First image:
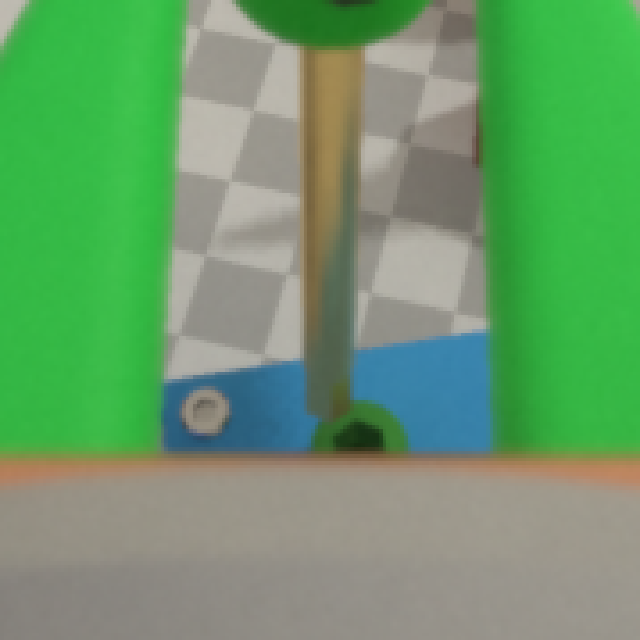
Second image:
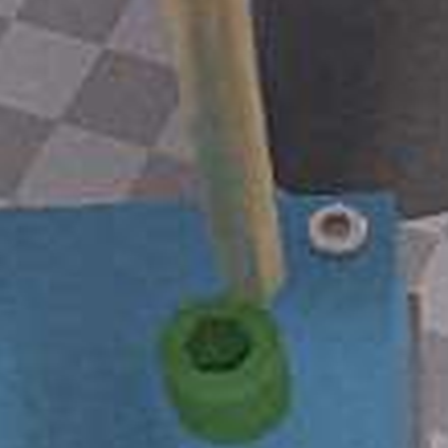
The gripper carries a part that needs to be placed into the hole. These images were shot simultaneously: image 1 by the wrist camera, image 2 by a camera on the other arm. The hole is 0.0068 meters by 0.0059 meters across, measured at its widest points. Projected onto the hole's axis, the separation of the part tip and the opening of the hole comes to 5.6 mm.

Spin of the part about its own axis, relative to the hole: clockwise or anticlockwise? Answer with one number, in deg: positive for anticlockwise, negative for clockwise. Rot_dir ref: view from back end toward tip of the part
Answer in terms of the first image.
-5
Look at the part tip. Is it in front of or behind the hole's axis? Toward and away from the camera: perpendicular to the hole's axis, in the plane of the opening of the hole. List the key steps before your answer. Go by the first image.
The first image: tip at (328, 400), hole at (359, 447)
The second image: tip at (251, 279), hole at (218, 344)
Let g be the gap along the axis, d the offset away from the first image's camera, and s the offset to the right in the first image
s ≈ -3.2 mm
In the first image it looks 5.3 mm out along the axis: 0.36 g + 0.93 d + 0.02 s = 5.3
In the second image it looks 4.7 mm out along the axis: 0.58 g - 0.27 d - 0.77 s = 4.7
Solving: g = 5.5 mm, d = 3.6 mm
So: behind
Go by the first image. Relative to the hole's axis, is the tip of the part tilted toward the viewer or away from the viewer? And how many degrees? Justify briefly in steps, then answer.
If it were straight, the part would be seen about 22° from end-on
It's seen about 26° from end-on
Its back end leans 26 - 22 = 4° away from the viewer, so its tip points toward the viewer
So: 4 deg toward
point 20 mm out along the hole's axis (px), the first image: (355, 377)
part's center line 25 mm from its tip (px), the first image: (329, 291)
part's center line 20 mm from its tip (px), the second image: (228, 139)
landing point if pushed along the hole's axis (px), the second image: (261, 316)
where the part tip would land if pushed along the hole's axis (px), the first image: (330, 419)
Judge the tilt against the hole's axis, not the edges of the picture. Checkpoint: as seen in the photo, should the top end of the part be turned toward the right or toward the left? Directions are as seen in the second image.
left
